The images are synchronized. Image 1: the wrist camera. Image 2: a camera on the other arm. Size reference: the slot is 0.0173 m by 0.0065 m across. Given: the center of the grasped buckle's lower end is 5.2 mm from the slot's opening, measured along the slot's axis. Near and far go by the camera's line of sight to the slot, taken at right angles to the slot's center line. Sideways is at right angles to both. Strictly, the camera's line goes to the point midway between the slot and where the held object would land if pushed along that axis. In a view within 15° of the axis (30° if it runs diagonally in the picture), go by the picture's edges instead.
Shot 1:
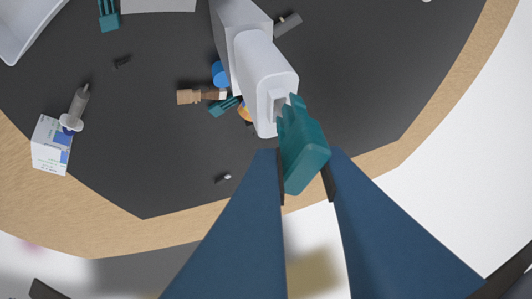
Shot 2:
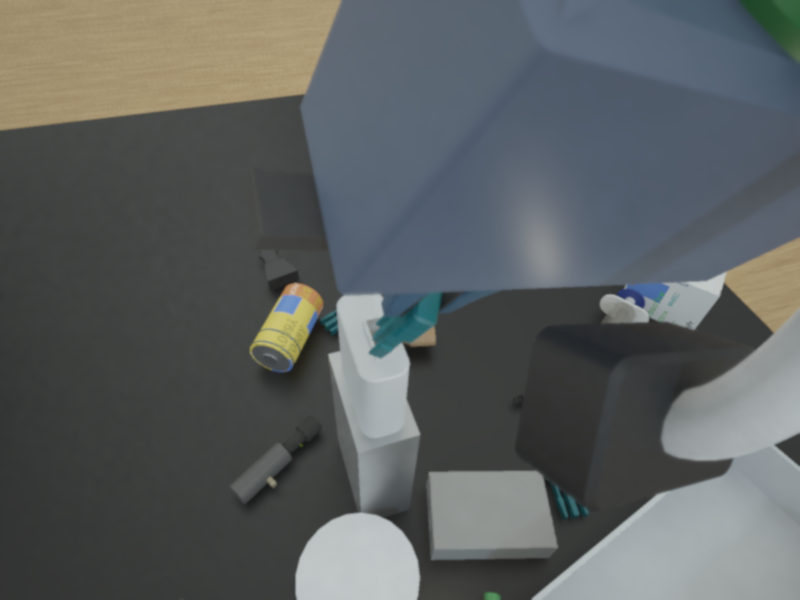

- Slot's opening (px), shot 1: x=279, y=110
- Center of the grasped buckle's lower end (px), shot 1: x=288, y=107
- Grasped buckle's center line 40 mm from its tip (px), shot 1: x=301, y=167
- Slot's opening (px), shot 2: x=378, y=334
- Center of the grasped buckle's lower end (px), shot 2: x=378, y=339
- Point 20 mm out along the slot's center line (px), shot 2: x=379, y=302
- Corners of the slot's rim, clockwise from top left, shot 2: x=365, y=320, x=379, y=316, x=392, y=348, x=377, y=352
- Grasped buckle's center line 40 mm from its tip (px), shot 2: x=425, y=299
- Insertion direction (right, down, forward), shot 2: [-0.04, 0.66, 0.75]
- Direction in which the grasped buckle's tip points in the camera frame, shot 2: [-0.43, 0.40, 0.81]
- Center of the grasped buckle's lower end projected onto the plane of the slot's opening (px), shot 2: x=378, y=347
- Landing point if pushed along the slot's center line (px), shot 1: x=283, y=100
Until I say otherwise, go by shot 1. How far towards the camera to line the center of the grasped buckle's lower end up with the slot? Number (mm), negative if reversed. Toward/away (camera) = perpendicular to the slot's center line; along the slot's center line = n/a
-5
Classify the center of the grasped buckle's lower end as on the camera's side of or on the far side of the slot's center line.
Camera's side
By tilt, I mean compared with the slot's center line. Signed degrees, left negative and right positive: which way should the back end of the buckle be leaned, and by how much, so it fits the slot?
+8°
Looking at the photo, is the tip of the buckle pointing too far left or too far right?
It's pointing too far right.
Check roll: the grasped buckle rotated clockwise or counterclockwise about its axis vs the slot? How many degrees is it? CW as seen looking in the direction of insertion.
Clockwise, 27 deg
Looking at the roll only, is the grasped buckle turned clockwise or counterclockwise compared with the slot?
Clockwise
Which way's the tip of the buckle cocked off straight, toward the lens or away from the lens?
Away
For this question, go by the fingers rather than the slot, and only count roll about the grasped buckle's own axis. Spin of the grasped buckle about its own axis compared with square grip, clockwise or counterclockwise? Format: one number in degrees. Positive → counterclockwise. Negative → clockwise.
-27
